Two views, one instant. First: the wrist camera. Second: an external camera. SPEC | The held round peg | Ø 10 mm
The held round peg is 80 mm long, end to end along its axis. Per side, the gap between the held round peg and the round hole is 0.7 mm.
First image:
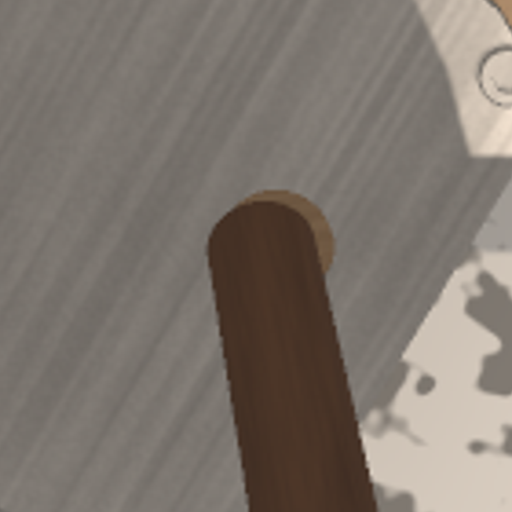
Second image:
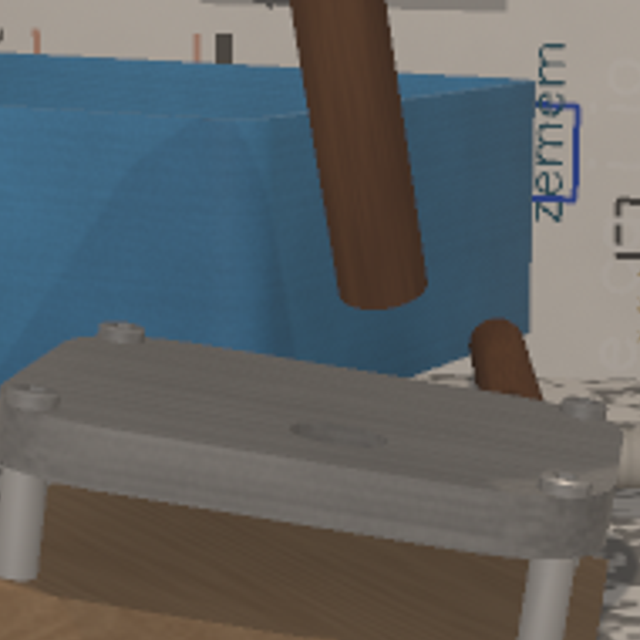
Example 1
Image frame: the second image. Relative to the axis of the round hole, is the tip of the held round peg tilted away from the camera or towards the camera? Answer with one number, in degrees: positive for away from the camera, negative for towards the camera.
21

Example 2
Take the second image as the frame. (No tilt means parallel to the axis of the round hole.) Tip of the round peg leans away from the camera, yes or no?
Yes

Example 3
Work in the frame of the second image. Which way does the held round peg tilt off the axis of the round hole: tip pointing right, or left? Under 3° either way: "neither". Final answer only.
right

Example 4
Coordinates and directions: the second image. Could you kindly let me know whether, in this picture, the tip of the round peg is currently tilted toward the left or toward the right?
The tip is tilted toward the right.

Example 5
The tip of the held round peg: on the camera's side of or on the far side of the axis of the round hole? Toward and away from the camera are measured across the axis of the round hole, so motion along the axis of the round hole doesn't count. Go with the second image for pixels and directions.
far side
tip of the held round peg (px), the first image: [261, 247]
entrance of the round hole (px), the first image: [276, 246]
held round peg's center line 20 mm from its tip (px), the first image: [285, 371]
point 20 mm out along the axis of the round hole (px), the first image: [254, 283]
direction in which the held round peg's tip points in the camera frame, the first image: [-0.18, -0.59, 0.79]
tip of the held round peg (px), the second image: [383, 287]
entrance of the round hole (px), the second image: [339, 434]
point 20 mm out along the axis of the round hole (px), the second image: [363, 259]
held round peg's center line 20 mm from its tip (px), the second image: [357, 124]
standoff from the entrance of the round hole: 17.1 mm
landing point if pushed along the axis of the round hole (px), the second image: [362, 436]
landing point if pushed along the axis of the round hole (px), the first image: [280, 219]
